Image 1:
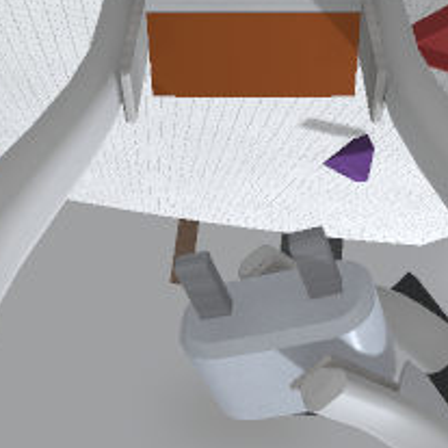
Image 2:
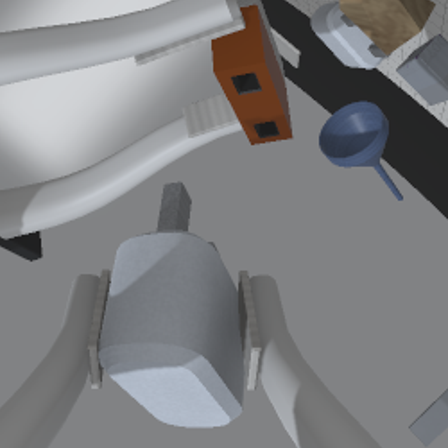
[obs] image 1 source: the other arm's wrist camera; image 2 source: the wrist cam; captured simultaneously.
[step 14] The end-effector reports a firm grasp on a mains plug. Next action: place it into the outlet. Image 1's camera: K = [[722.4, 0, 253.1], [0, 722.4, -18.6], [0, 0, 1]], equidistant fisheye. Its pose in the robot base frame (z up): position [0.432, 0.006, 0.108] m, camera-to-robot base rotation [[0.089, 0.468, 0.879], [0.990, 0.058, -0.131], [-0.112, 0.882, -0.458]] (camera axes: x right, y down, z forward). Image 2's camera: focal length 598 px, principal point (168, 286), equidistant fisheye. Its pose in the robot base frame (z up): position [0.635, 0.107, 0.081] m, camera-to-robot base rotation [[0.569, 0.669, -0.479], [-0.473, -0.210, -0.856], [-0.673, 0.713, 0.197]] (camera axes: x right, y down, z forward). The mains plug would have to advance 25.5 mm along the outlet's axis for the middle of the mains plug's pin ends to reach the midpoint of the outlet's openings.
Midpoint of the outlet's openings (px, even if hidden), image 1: (253, 80)
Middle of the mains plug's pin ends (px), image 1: (246, 247)
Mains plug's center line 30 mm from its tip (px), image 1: (292, 346)
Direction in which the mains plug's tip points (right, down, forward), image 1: [-0.31, -0.89, -0.35]
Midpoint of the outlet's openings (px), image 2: (257, 108)
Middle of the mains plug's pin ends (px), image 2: (194, 221)
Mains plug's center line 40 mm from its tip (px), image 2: (174, 387)
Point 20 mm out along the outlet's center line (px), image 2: (265, 185)
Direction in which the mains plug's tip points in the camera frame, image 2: [0.12, -0.86, 0.51]
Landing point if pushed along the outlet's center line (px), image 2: (190, 123)
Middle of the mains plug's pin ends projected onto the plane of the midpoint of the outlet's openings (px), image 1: (245, 135)
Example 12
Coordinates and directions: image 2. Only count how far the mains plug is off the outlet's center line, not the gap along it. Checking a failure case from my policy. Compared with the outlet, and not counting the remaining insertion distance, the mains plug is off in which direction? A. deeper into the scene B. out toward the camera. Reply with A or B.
A
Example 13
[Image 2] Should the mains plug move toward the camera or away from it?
toward
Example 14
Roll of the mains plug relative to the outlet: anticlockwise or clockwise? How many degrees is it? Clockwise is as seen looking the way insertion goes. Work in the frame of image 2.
Anticlockwise, 1°
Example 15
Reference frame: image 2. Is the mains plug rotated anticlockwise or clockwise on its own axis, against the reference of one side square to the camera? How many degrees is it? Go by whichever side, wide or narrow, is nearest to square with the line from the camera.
Anticlockwise, 23°
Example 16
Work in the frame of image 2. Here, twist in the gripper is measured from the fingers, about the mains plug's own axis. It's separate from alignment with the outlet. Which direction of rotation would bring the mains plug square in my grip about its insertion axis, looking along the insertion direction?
Clockwise
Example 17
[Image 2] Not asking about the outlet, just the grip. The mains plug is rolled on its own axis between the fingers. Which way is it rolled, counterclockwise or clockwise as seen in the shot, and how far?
Counterclockwise, 20°
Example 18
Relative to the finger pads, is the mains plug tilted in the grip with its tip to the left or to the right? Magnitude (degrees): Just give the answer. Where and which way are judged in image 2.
Right, 6°
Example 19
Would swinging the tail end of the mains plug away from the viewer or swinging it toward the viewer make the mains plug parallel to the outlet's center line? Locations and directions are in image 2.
Away
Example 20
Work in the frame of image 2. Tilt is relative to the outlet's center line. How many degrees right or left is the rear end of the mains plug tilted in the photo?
6° left.
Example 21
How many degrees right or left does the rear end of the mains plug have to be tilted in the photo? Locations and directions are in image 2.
6° right.
